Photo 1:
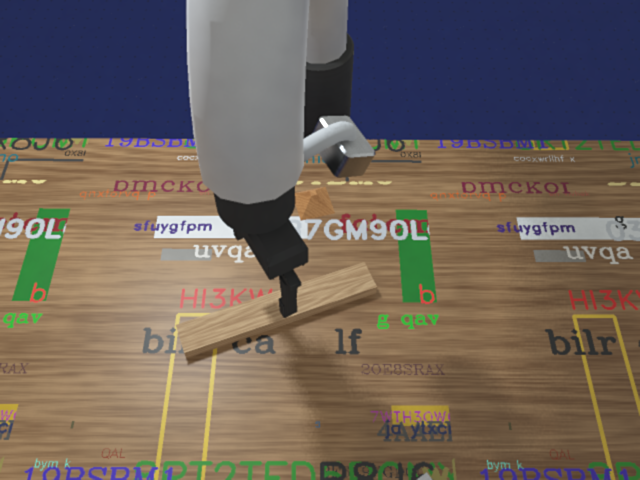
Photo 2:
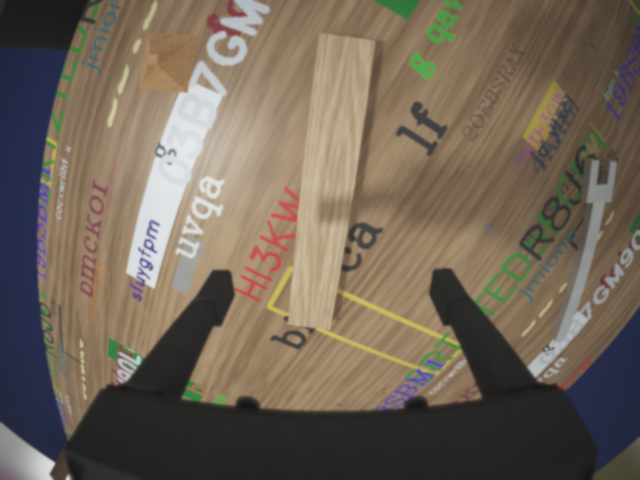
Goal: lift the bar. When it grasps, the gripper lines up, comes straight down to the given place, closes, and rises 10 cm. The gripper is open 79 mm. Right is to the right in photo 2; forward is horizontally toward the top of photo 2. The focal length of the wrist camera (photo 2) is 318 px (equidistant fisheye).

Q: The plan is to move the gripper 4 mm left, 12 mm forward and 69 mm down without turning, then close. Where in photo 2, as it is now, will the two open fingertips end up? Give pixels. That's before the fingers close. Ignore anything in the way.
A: (257, 202) and (393, 200)

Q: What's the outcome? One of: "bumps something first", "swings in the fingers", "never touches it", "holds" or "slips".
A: never touches it

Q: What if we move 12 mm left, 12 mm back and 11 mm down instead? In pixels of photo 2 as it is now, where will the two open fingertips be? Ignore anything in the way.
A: (217, 292) and (392, 292)

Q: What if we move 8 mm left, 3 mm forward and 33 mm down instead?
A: (234, 241) and (396, 240)

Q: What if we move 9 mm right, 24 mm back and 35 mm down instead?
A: (273, 286) and (421, 285)

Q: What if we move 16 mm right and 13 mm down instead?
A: (276, 269) and (455, 266)
